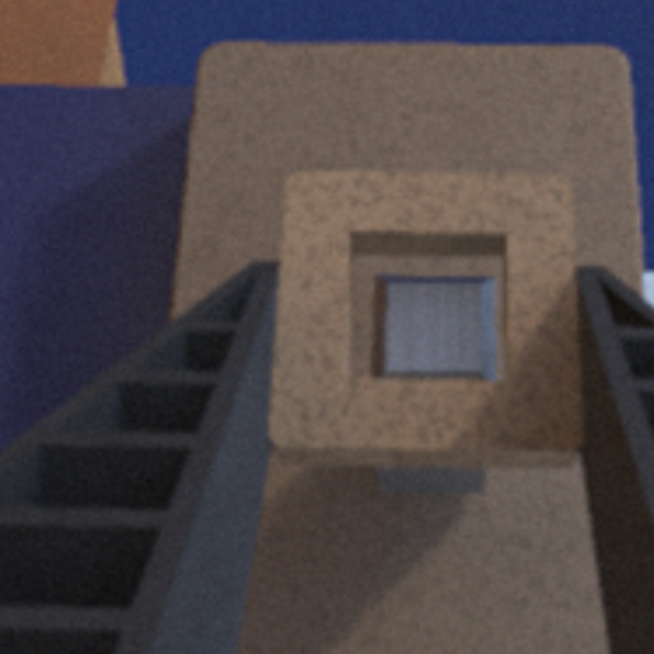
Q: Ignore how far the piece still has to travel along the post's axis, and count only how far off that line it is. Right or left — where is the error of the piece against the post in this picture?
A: Left
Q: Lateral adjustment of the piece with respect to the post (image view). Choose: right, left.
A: Right
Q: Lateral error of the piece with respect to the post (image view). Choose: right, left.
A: Left
